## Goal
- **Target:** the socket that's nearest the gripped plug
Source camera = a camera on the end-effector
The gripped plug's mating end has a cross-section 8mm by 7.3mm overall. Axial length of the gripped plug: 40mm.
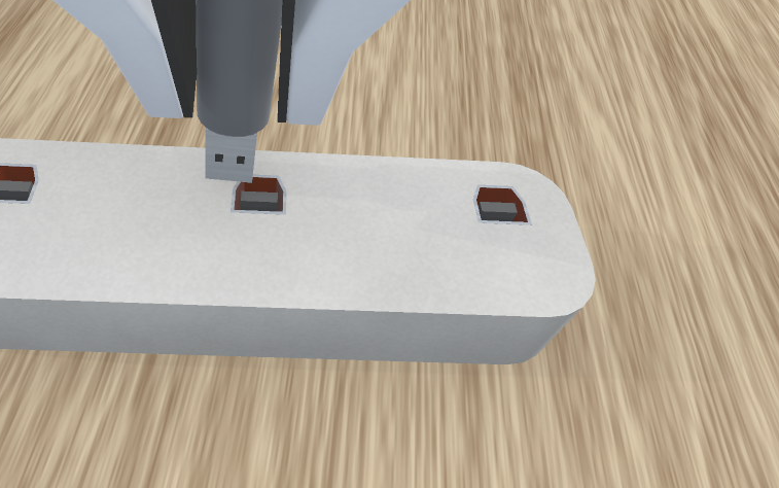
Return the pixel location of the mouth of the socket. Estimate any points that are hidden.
(259, 193)

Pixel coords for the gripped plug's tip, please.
(230, 166)

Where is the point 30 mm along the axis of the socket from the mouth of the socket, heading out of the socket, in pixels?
(261, 49)

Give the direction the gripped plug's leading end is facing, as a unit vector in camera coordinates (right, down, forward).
[-0.13, 0.61, 0.78]

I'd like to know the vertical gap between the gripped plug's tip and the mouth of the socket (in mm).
2.2 mm

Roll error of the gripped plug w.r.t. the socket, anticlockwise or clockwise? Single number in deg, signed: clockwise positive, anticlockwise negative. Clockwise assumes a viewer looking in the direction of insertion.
0

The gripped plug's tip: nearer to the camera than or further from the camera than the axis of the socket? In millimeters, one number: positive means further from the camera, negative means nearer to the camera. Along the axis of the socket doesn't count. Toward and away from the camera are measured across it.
4.6
